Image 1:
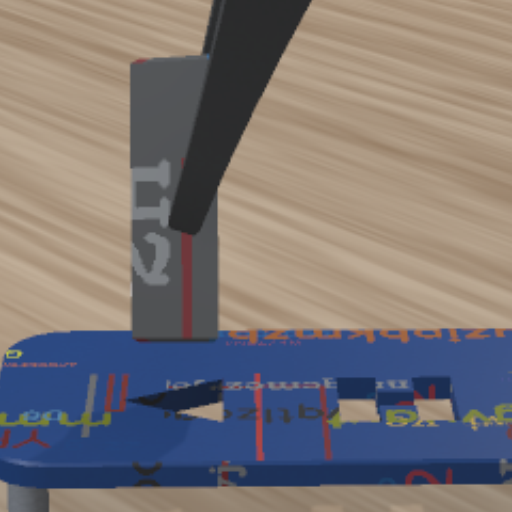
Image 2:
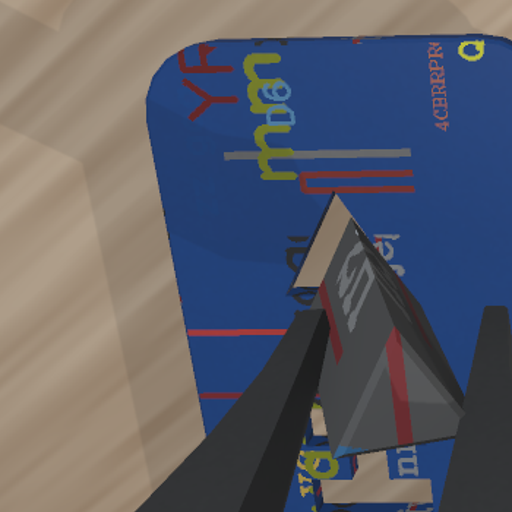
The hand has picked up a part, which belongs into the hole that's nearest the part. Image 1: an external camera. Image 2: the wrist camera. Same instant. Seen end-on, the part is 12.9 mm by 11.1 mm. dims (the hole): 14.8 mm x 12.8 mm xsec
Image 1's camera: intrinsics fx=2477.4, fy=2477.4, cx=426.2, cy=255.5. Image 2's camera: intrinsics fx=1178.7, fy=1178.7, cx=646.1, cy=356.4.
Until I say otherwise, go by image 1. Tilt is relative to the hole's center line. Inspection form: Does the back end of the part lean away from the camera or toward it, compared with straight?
The back end leans 20° away from the camera.
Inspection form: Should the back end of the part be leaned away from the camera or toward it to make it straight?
The back end should be leaned 20° toward the camera.
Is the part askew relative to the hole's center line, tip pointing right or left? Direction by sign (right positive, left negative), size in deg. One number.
0
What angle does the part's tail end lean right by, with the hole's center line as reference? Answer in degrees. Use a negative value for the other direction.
0
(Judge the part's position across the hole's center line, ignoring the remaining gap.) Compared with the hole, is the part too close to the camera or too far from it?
Too far
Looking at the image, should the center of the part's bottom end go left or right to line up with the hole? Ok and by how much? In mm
Left, 0.1 mm
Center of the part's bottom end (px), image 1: x=189, y=342
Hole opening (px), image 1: x=189, y=400
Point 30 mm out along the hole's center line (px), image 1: x=187, y=175
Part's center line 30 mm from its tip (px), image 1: x=188, y=109
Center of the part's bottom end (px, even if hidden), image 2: x=358, y=279
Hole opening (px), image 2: x=342, y=261
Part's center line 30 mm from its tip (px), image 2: x=394, y=380
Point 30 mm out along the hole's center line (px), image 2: x=258, y=362
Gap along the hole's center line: 6.6 mm
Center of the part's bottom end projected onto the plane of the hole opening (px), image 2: x=372, y=260
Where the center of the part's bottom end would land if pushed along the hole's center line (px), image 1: x=190, y=389
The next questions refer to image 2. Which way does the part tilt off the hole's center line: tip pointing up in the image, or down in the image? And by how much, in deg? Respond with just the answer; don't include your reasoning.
Down, 1°
